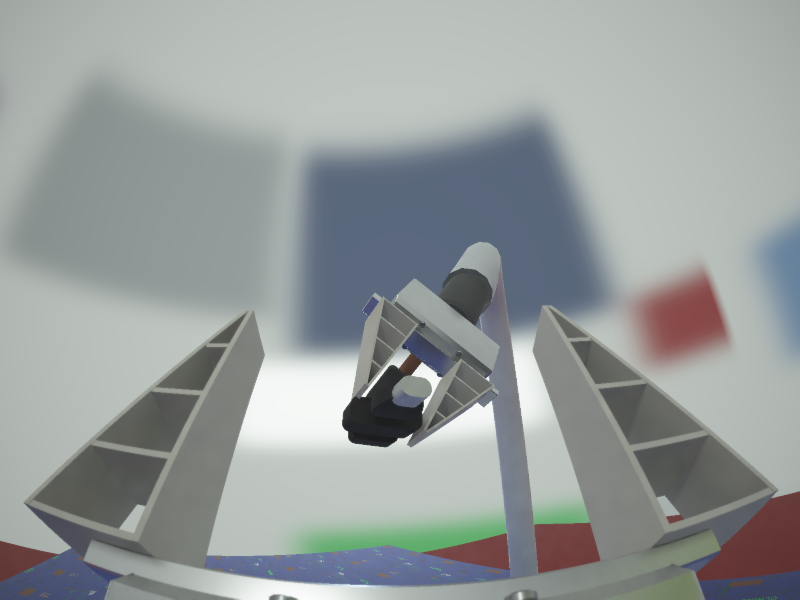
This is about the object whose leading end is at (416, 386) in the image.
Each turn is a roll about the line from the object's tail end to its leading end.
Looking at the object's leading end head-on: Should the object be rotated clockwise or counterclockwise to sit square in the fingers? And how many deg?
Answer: 32 deg clockwise
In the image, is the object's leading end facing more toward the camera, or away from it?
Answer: Toward
